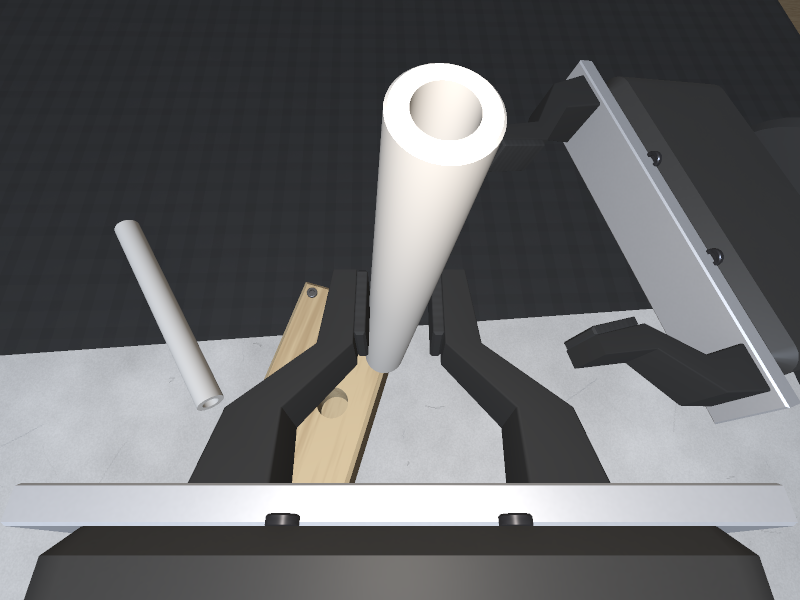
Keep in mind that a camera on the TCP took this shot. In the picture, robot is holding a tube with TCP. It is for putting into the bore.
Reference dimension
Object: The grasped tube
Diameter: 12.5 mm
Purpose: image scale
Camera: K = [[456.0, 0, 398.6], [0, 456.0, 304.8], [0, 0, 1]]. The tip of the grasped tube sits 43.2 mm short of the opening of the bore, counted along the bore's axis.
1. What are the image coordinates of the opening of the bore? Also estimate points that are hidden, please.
(332, 402)

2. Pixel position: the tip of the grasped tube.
(384, 354)

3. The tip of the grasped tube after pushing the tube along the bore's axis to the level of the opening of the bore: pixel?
(383, 388)

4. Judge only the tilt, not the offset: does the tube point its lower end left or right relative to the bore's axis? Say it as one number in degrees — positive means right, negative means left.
-3

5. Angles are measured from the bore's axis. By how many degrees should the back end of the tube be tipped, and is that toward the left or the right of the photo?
3°, toward the left.

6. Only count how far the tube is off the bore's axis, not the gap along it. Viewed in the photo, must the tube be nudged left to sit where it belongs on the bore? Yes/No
Yes

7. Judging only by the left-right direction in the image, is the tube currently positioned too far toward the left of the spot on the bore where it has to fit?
No

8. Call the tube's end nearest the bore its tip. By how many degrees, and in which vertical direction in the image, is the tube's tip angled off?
7° up

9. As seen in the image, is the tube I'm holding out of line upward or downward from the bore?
upward

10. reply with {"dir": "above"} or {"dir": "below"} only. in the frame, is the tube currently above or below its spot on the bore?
{"dir": "above"}
